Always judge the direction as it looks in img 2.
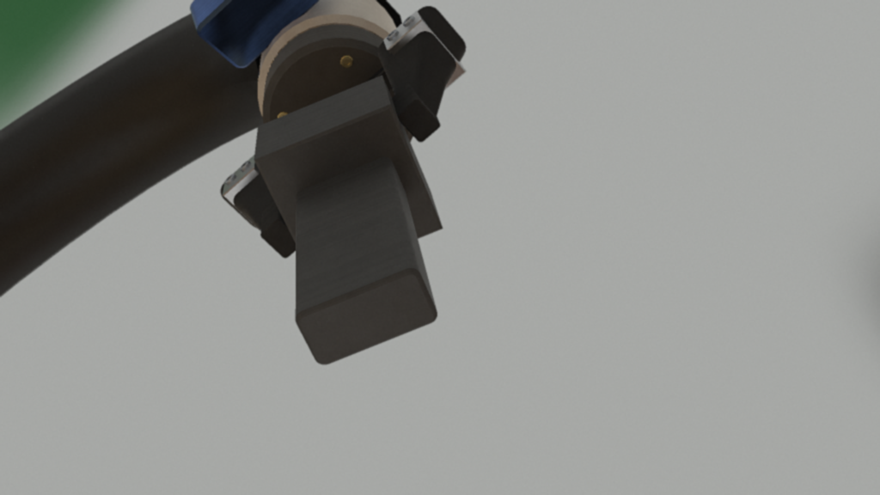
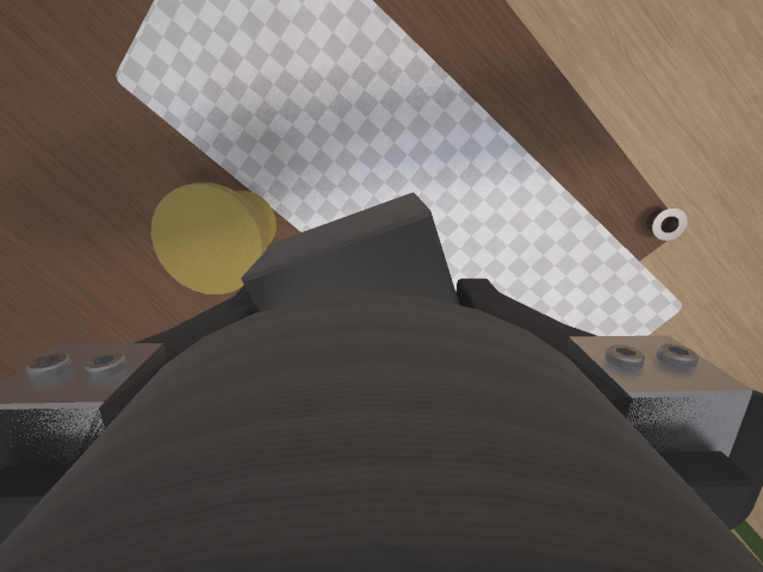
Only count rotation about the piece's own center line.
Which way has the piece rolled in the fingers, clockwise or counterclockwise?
counterclockwise
